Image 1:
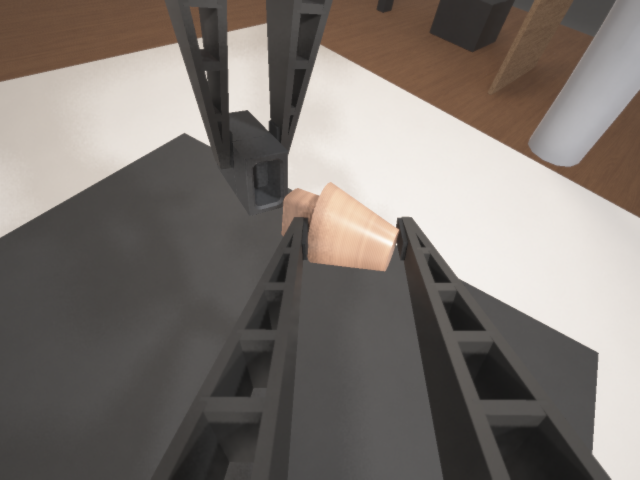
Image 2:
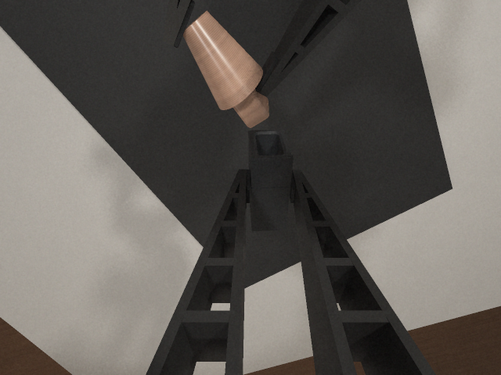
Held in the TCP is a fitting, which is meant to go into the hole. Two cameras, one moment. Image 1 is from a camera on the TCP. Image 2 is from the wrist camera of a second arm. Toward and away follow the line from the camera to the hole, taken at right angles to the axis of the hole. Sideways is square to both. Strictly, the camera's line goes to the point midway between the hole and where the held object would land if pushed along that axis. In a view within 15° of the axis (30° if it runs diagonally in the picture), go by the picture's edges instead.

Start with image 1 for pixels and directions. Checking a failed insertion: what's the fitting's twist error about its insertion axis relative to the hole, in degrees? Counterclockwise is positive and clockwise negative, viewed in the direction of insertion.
-5°
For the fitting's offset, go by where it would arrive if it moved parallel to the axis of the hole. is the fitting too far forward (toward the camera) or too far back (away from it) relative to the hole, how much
too far back, 8.6 mm
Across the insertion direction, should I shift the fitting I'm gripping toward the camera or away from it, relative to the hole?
I should shift it toward the camera.
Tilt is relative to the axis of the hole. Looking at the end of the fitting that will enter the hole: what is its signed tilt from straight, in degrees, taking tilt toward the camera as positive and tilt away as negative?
20°
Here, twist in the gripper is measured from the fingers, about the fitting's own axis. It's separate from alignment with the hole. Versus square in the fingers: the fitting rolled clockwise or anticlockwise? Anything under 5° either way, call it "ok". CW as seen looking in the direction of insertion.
Clockwise
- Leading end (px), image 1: [289, 212]
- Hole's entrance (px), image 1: [268, 185]
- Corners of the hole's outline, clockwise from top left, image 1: [253, 165], [281, 159], [281, 202], [256, 208]
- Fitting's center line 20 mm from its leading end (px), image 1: [334, 229]
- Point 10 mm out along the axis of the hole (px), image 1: [279, 198]
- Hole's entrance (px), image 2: [269, 142]
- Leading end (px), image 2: [259, 113]
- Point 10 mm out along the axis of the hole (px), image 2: [269, 121]
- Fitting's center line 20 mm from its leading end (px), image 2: [232, 75]
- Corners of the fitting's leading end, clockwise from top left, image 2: [250, 111], [268, 99], [269, 117], [249, 129]
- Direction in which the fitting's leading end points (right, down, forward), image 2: [0.56, 0.64, 0.53]
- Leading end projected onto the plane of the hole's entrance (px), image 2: [258, 134]
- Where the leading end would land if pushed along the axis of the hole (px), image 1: [278, 198]
